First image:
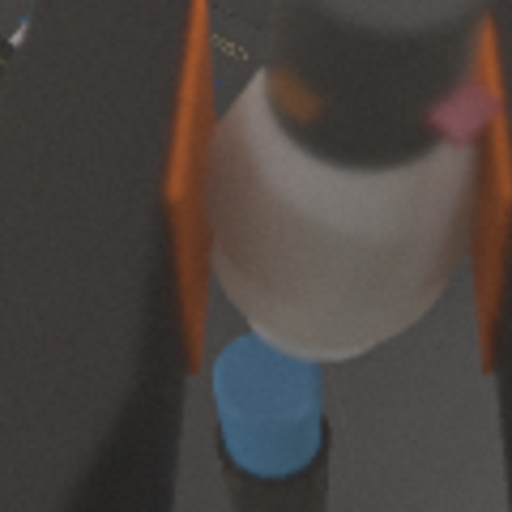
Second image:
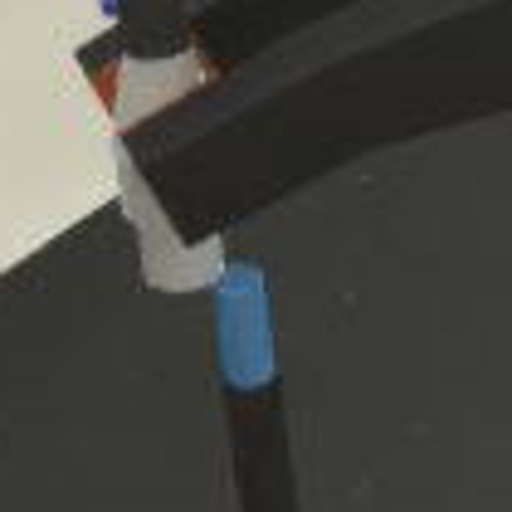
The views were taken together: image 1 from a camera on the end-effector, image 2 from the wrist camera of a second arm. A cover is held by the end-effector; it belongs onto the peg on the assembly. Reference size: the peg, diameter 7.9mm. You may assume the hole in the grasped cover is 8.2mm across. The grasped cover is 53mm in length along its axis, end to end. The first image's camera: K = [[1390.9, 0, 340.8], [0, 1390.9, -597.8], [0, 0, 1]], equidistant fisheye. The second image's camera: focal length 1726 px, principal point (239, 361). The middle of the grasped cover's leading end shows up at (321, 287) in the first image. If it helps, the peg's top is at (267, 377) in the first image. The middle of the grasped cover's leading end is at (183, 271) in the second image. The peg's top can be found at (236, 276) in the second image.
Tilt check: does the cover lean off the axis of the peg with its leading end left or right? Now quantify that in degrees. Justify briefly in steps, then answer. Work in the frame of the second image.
Leading end at (183, 271)
30 mm back along its center line: (162, 93)
If it were straight, that would be at (155, 100)
The difference has a component of 7.8 px right
At about 6.98 px/mm, that's 7.8 / 6.98 = 1.1 mm
Its upper end leans asin(1.1 / 30) = 2° that way, so its leading end points left
Final answer: Left, 2 degrees
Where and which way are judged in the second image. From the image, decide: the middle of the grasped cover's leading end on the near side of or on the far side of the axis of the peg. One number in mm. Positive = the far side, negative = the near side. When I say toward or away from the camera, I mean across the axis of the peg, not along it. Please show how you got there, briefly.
The second image: leading end at (183, 271), peg at (236, 276)
The first image: leading end at (321, 287), peg at (267, 377)
Let g be the gap along the axis, d the offset away from the second image's camera, and s the offset to the right in the second image
s ≈ -7.8 mm
In the second image it looks 2.0 mm out along the axis: 0.82 g + 0.57 d + 0.01 s = 2.0
In the first image it looks 4.6 mm across the axis (right is positive): 0.95 d - 0.32 s = 4.6
Solving: g = 1.0 mm, d = 2.2 mm
Final answer: 2.2
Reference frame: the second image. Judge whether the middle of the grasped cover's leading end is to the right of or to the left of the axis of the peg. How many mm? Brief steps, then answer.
Leading end at (183, 271), peg at (236, 276)
Gap along the axis ≈ 0.9 mm
Pushed straight on, it lands at (184, 276)
Its miss has a component of 51.2 px left
Scale that way ≈ 6.52 px/mm
Offset = 51.2 / 6.52 = 7.9 mm
Final answer: Left, 7.9 mm
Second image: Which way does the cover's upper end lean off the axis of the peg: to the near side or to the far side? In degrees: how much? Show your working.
Leading end at (183, 271)
30 mm back along its center line: (162, 93)
If it were straight, that would be at (155, 100)
The difference has a component of 6.1 px to the far side
At about 3.38 px/mm, that's 6.1 / 3.38 = 1.8 mm
Its upper end leans asin(1.8 / 30) = 3° that way, so its leading end points to the near side
Final answer: Far side, 3 degrees
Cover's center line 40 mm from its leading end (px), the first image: (369, 62)
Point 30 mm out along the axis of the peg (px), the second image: (211, 105)
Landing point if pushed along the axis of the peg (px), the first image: (321, 290)
